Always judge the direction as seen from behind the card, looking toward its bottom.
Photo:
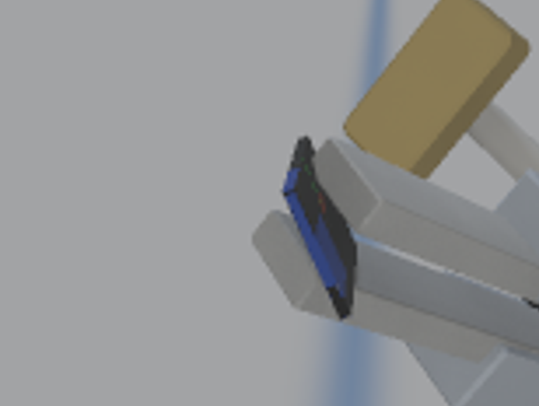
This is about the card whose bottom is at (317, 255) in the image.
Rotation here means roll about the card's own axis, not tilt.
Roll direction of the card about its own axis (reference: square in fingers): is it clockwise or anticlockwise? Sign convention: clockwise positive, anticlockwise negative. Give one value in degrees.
-30
